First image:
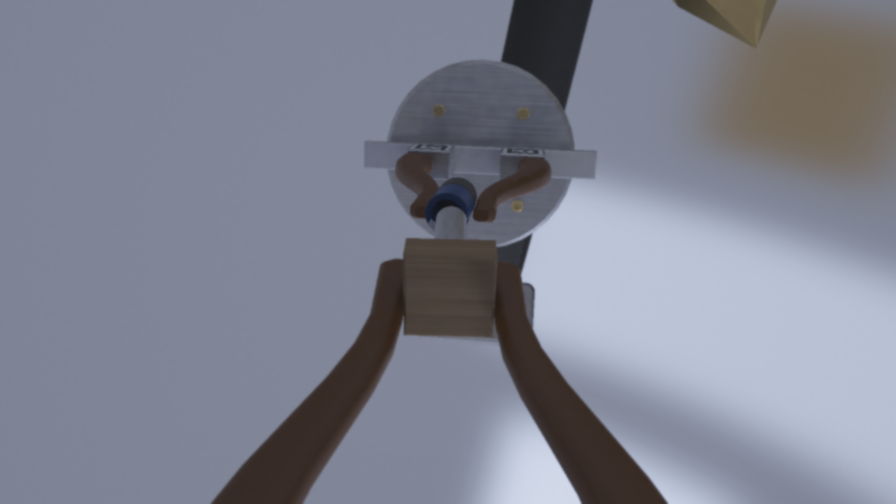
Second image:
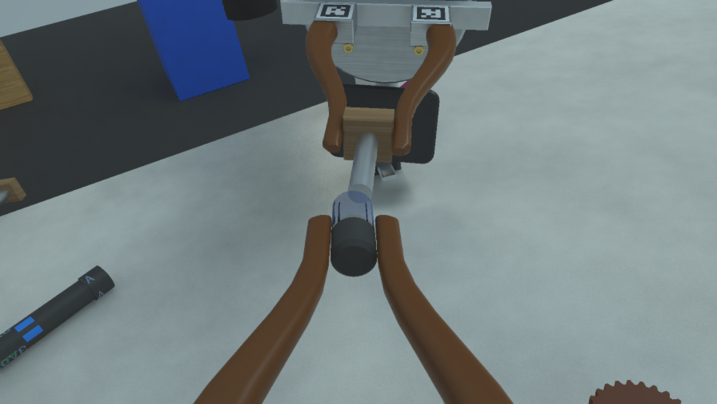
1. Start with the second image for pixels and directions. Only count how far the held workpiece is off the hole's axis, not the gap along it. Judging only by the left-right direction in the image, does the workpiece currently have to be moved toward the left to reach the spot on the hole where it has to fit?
Yes
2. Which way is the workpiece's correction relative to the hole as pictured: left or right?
Left
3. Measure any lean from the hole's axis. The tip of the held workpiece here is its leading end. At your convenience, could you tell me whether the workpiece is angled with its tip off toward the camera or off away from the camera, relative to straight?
Away
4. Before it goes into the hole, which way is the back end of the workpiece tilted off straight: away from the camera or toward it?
The back end is tilted 8° toward the camera.
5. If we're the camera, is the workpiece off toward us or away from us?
away from us
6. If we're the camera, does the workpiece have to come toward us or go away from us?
toward us
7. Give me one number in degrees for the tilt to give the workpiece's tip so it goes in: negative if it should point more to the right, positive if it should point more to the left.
-7°
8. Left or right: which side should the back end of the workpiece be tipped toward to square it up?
Left
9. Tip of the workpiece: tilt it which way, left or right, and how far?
7° to the right
